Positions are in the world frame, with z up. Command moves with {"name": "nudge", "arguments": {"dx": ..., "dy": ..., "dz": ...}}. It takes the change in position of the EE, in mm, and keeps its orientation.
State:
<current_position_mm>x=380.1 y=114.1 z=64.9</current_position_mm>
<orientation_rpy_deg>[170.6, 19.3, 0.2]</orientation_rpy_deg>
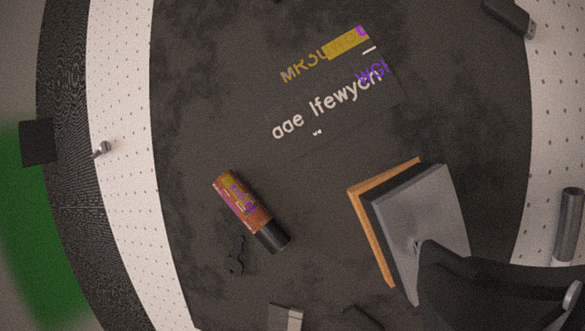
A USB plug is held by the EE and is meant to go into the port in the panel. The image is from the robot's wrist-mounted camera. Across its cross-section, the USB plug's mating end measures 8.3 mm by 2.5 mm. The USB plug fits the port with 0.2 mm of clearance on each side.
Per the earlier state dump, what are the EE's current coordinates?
x=380.1 y=114.1 z=64.9

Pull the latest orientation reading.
[170.6, 19.3, 0.2]
